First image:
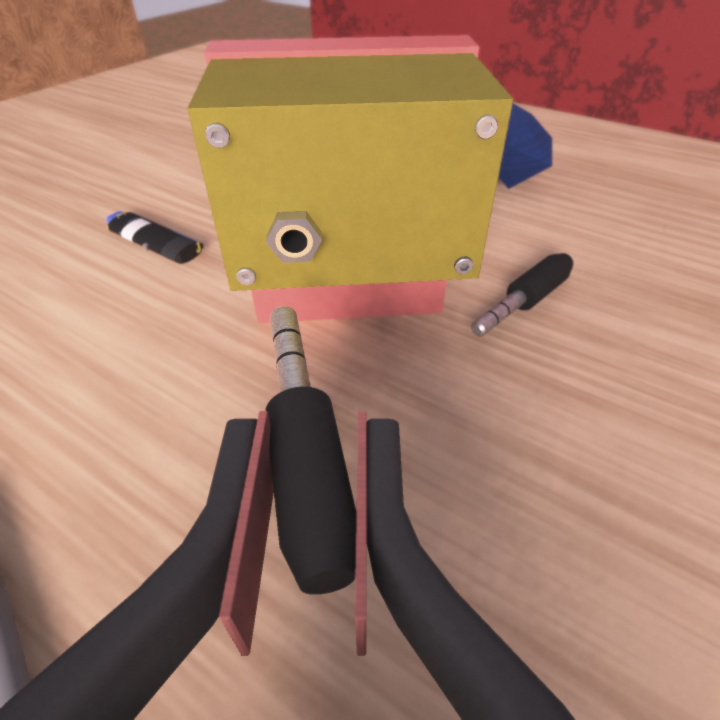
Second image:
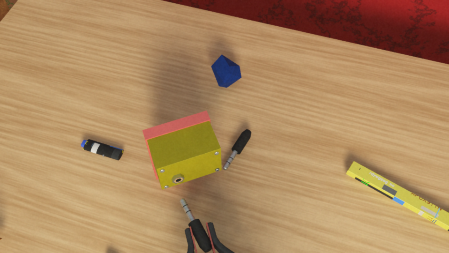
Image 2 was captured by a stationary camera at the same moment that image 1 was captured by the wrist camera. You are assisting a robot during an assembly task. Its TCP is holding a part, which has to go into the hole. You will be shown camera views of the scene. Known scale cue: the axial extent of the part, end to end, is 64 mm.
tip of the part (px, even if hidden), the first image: (283, 314)
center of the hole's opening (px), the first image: (294, 241)
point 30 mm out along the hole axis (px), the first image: (292, 316)
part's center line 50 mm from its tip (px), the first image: (313, 498)
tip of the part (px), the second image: (181, 199)
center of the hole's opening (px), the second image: (178, 180)
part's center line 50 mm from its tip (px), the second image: (202, 238)
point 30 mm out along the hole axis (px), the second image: (186, 203)
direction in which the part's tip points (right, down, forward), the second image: [-0.47, -0.74, 0.48]
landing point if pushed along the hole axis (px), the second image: (176, 184)
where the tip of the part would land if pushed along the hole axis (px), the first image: (285, 266)
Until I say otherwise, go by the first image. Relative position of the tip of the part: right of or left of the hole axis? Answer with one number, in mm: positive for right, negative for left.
-2
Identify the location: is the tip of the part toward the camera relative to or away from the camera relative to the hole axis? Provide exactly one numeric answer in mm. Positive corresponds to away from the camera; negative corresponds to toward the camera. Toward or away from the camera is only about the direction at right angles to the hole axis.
8
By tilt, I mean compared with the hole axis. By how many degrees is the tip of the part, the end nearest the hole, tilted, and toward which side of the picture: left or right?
8° to the left
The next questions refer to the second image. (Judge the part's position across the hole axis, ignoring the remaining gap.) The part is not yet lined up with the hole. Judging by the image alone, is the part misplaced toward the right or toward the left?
Toward the left
